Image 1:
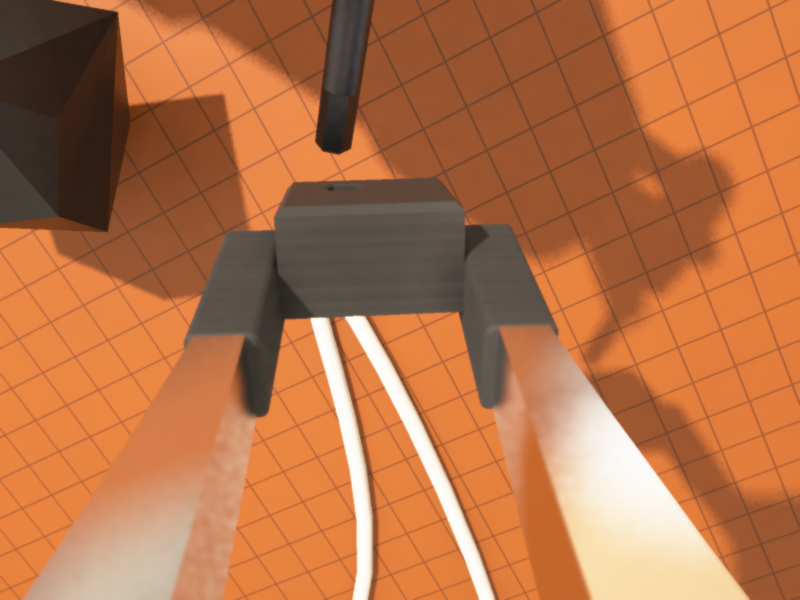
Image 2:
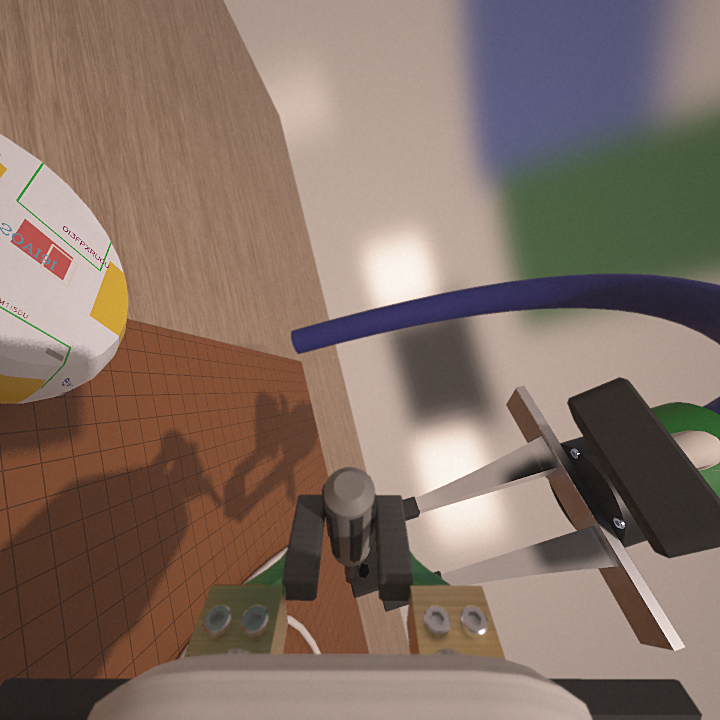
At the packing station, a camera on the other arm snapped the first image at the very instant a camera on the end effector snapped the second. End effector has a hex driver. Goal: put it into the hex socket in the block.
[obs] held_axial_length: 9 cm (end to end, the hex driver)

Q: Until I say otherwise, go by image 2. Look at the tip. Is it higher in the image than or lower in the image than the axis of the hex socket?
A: lower
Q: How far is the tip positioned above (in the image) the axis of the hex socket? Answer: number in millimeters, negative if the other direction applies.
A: -2.4
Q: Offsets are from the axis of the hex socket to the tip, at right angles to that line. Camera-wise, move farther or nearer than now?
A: Nearer
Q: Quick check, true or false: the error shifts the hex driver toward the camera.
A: False
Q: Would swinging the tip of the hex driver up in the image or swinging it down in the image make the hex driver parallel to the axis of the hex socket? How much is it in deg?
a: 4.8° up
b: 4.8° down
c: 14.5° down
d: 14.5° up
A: d
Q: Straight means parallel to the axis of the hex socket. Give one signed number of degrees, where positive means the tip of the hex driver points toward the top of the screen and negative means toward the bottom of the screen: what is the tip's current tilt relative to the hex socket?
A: -14.5
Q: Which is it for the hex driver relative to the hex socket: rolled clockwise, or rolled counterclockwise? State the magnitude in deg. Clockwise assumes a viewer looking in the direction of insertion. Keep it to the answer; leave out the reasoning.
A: 5.2° clockwise
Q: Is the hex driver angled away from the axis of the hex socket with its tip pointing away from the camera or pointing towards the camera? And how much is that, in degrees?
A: 16.7° away
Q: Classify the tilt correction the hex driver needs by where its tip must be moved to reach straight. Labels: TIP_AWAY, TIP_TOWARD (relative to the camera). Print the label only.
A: TIP_TOWARD
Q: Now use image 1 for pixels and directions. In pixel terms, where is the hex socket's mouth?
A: (342, 186)
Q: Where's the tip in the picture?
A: (332, 147)
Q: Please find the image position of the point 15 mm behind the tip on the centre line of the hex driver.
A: (345, 55)
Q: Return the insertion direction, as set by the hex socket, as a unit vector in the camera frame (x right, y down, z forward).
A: [0.02, 0.95, 0.32]
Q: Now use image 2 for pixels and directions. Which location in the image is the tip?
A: (351, 577)
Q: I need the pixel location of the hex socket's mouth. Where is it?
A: (362, 570)
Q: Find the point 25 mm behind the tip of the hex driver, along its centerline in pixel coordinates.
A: (350, 559)
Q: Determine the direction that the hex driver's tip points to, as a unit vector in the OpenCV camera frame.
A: [-0.01, 0.72, 0.69]
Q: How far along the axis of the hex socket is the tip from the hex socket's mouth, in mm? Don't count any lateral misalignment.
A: 5.6 mm
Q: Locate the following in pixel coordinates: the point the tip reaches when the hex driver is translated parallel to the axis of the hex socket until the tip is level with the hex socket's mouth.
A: (354, 577)
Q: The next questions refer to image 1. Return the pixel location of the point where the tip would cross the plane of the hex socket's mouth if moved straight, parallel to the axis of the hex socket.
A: (334, 182)
